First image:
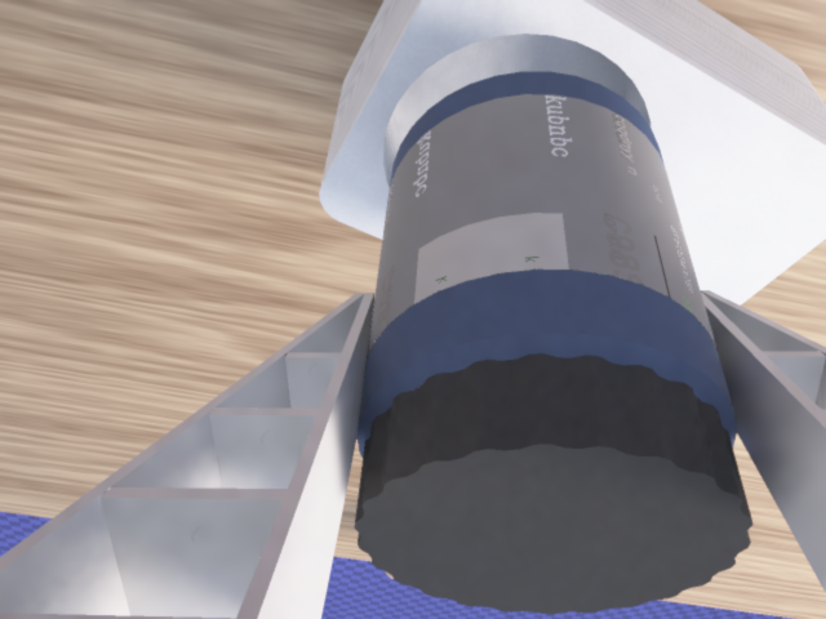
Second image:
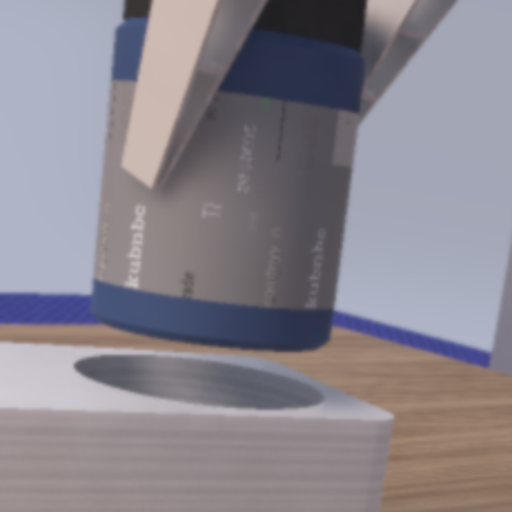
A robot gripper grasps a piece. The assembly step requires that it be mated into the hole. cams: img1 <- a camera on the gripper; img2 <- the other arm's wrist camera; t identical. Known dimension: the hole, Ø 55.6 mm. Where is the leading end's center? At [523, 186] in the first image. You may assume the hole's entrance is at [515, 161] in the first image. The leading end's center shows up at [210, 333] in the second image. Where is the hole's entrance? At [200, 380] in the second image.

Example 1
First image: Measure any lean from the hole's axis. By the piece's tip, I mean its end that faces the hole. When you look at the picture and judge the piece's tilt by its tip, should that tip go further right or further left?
The tip should go further left.
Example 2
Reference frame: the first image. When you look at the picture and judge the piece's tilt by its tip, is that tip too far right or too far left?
The tip is too far right.
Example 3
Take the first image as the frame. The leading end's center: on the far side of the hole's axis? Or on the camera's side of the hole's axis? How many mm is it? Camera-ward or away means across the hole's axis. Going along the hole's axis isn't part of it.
2 mm to the camera's side
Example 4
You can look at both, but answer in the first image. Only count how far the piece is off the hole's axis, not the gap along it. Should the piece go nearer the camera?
No
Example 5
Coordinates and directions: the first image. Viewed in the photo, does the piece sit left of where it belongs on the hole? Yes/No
No
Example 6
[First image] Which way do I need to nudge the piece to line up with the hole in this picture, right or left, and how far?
Left, 1 mm
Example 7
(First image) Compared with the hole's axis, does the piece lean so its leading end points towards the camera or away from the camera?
Towards
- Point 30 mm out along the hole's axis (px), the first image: [524, 257]
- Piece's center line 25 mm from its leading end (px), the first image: [528, 276]
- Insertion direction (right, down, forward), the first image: [0.04, -0.72, 0.69]
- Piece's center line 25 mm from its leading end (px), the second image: [223, 216]
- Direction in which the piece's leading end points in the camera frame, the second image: [-0.13, 0.96, 0.25]
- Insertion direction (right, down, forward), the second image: [-0.14, 0.95, 0.28]
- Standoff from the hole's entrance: 11 mm
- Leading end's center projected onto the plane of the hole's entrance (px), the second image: [204, 382]
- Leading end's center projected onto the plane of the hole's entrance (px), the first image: [519, 155]
